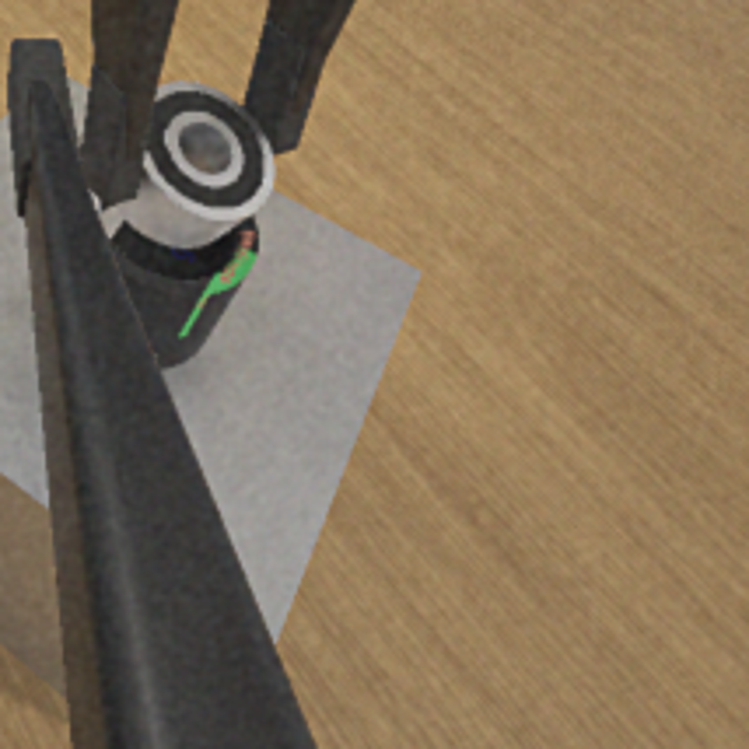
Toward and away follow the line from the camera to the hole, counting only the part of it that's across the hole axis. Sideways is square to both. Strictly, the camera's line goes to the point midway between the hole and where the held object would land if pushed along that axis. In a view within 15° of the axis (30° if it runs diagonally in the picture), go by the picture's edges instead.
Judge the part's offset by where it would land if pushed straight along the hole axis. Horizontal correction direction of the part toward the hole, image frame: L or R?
R

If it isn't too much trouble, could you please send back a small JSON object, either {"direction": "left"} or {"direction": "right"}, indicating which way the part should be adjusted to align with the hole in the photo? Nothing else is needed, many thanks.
{"direction": "right"}

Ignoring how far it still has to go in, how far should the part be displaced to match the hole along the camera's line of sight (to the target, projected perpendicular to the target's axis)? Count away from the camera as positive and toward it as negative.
+3.2 mm

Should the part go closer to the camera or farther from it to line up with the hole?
Farther

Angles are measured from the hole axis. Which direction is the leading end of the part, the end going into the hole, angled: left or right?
left

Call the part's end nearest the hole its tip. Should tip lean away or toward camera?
toward

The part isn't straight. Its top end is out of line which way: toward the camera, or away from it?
toward
